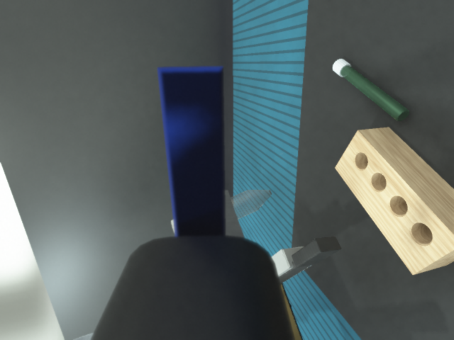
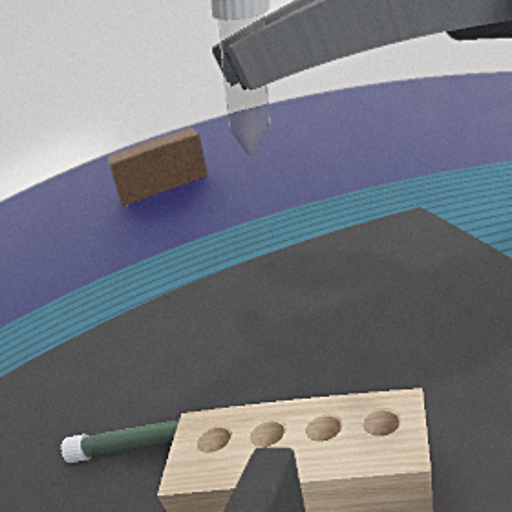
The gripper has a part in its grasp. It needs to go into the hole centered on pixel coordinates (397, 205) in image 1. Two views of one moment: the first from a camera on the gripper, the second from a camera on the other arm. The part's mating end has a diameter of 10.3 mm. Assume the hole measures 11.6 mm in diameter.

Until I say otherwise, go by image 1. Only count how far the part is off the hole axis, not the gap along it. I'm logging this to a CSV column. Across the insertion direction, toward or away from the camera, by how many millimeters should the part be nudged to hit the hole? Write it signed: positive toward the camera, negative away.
-13
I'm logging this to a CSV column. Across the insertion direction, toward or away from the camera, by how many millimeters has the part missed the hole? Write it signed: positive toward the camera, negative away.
13
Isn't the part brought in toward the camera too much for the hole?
Yes
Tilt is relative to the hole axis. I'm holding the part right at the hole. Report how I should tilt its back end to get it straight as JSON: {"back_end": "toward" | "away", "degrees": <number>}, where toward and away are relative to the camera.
{"back_end": "toward", "degrees": 10}
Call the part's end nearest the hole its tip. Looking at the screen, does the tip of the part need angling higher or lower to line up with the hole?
Lower
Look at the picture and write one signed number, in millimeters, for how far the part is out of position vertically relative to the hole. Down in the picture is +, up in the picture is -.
-18 mm
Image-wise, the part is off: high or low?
High
